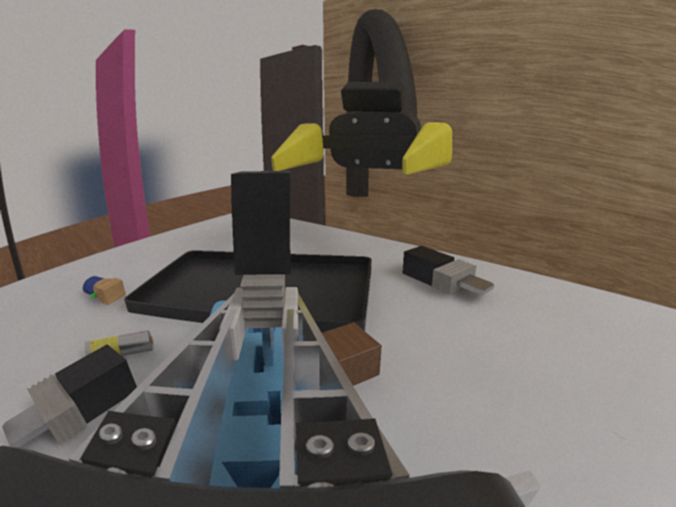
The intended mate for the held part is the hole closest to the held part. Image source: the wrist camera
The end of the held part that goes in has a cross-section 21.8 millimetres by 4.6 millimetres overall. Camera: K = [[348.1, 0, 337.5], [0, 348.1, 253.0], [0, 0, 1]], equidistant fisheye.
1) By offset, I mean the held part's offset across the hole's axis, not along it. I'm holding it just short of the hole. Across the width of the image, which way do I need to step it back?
To the left.
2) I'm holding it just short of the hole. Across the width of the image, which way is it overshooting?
To the right.
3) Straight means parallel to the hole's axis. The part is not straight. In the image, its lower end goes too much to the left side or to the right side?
left
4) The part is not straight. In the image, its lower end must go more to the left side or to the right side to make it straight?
right
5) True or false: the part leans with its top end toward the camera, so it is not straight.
False
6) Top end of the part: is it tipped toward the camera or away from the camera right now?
away
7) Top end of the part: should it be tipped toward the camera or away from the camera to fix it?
toward
